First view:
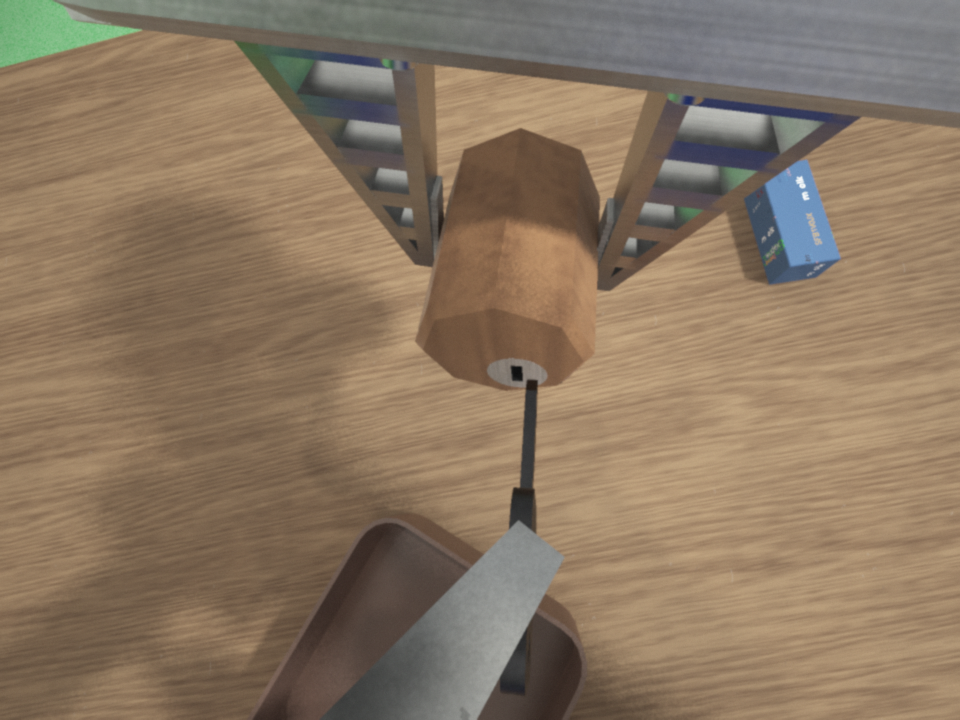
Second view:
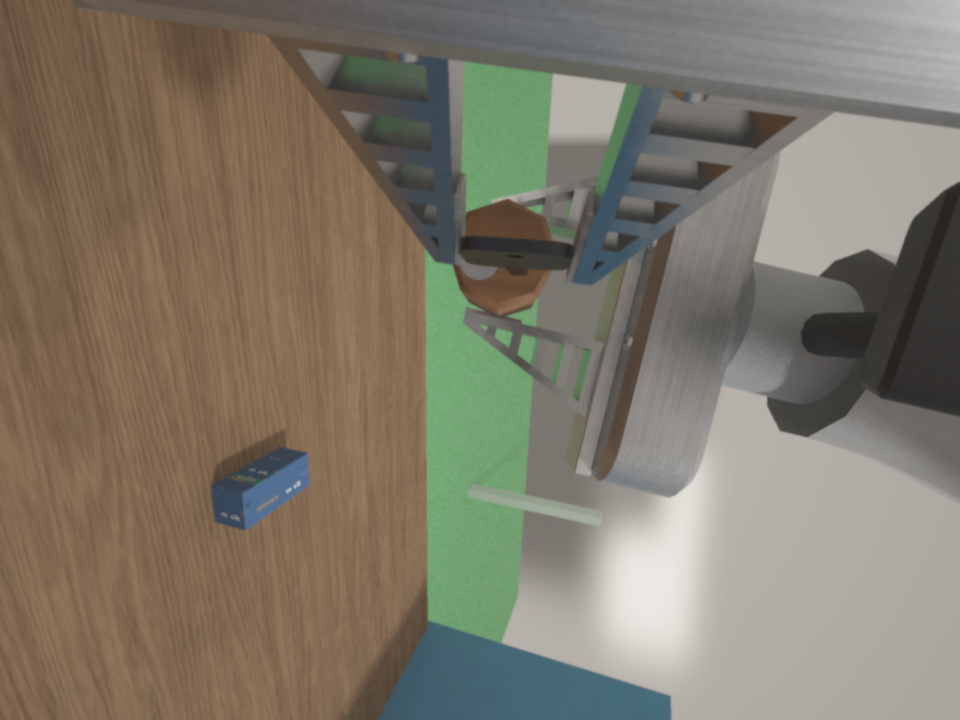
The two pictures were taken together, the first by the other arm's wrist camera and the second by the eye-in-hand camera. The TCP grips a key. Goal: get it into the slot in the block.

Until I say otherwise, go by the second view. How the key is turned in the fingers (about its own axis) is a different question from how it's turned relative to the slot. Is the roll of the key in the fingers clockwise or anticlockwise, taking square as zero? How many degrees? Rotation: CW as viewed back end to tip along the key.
4° anticlockwise
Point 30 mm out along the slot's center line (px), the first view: (499, 524)
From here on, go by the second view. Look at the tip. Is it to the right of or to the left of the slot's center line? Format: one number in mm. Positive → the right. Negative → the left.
+11.5
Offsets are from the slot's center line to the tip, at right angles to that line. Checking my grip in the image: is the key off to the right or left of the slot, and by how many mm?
Right, 11.5 mm
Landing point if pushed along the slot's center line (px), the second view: (516, 276)
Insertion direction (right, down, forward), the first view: [0.14, -0.87, 0.46]
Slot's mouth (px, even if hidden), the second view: (479, 260)
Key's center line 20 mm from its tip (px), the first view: (526, 498)
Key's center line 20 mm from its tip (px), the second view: (516, 262)
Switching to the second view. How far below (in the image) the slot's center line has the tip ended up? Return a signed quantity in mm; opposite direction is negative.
+5.1
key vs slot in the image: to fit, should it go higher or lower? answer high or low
high
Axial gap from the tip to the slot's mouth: 7.6 mm
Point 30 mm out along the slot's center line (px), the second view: (473, 237)
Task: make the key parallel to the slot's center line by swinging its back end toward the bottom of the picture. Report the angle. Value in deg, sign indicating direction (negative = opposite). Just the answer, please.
-2
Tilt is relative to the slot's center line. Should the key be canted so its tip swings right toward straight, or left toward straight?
Left
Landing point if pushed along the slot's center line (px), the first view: (536, 344)
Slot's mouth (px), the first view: (516, 373)
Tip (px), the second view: (516, 272)
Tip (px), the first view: (532, 381)
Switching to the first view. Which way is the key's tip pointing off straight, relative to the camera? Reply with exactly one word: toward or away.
toward
